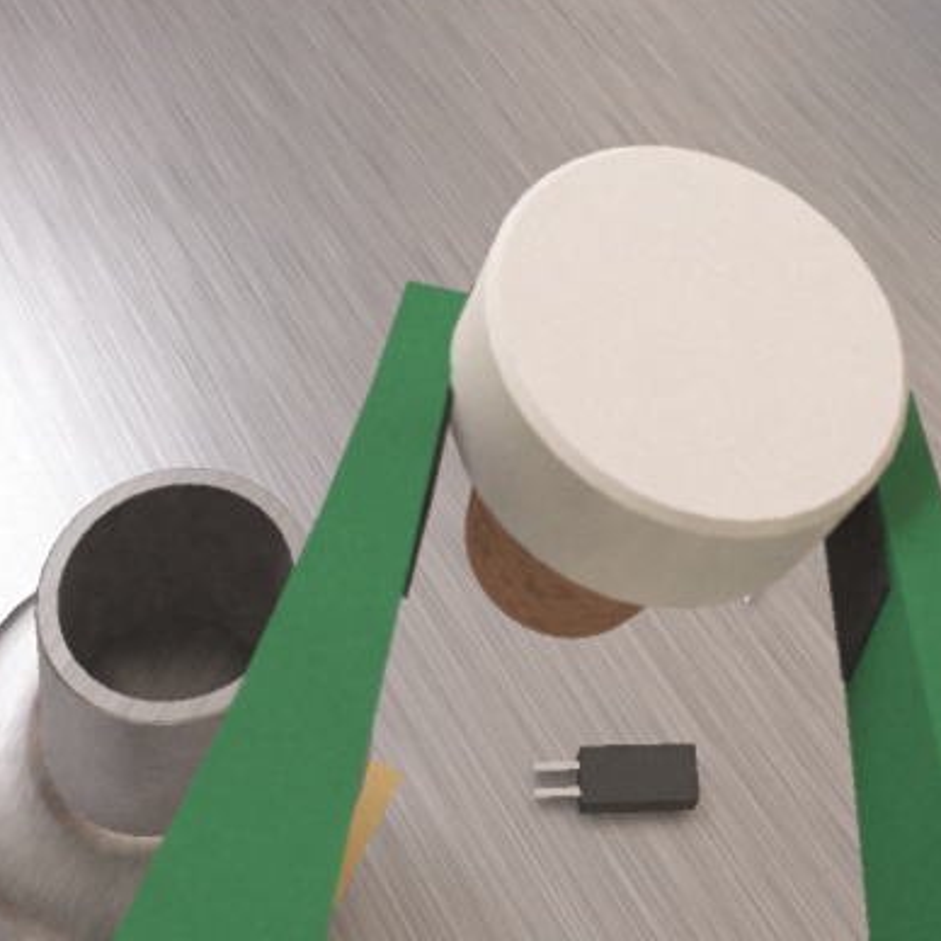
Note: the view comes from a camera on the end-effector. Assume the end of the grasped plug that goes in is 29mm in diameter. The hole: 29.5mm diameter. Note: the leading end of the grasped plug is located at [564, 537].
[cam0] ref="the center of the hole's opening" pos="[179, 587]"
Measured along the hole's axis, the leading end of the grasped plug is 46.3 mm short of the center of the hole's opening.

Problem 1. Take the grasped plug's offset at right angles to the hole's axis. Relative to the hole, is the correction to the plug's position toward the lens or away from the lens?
Away from the lens
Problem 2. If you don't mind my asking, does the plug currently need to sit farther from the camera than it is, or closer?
farther
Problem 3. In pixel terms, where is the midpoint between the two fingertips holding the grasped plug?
[650, 371]
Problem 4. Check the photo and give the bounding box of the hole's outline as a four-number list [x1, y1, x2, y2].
[56, 484, 294, 701]
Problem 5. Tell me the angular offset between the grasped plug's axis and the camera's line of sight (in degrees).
30
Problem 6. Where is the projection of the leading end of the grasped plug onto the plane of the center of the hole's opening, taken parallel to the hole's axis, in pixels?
[487, 694]
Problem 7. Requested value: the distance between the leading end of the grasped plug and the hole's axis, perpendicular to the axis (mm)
42.7
